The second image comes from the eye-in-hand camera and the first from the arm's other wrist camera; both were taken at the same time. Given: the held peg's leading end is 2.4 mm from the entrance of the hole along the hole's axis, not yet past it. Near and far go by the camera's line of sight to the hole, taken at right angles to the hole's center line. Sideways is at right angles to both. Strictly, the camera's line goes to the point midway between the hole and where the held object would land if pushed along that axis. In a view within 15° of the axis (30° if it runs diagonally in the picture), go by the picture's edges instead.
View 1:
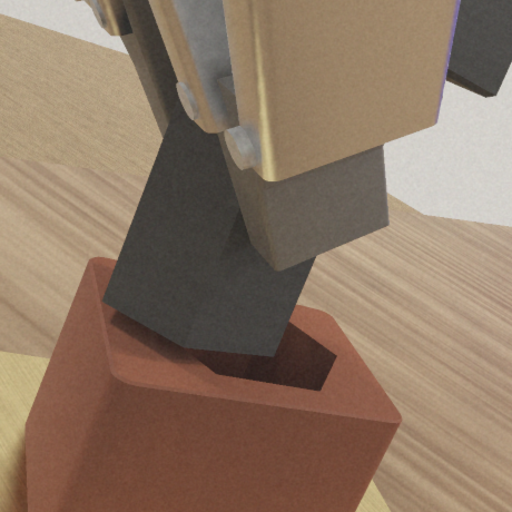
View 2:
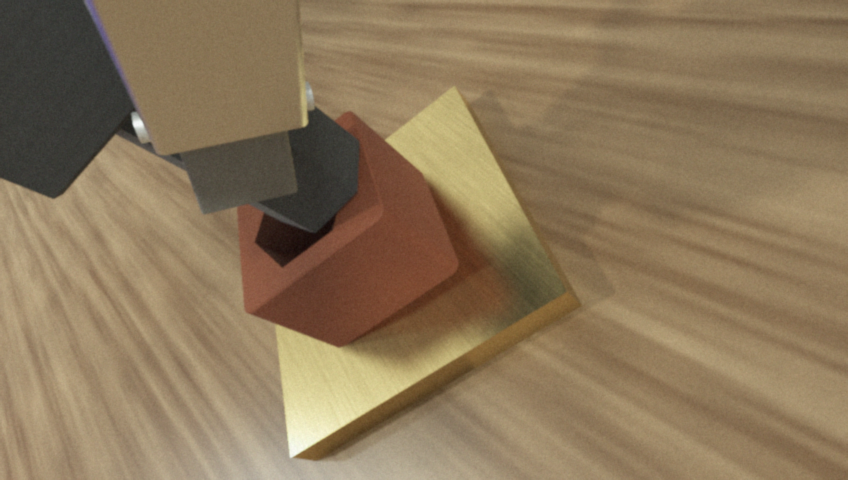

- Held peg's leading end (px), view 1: [198, 315]
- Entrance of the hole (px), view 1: [248, 337]
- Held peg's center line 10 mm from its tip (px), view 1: [219, 261]
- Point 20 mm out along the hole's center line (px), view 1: [293, 238]
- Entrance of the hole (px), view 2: [299, 207]
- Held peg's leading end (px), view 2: [319, 181]
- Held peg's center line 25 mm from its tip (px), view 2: [243, 132]
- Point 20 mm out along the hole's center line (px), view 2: [239, 170]
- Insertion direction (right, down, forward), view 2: [0.56, 0.41, 0.72]
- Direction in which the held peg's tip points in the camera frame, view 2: [0.54, 0.38, 0.75]
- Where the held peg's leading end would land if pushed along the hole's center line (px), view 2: [325, 186]
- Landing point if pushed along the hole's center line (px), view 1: [192, 327]
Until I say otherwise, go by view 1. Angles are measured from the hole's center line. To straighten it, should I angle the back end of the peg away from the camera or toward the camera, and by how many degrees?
Toward the camera, 2.8 degrees
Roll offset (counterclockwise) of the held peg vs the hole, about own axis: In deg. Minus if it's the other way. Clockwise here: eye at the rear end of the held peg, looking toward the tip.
10.6
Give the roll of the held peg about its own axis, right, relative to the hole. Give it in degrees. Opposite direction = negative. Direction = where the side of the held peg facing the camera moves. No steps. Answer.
10.6
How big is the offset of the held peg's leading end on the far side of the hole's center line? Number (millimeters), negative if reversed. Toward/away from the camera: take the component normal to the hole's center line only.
-3.8
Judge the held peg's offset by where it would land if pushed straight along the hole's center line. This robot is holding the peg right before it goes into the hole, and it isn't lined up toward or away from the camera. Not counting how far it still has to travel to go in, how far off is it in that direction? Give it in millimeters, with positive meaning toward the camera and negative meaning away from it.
+3.8 mm
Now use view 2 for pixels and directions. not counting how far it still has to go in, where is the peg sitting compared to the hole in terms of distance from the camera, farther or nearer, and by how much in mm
nearer, 4.6 mm
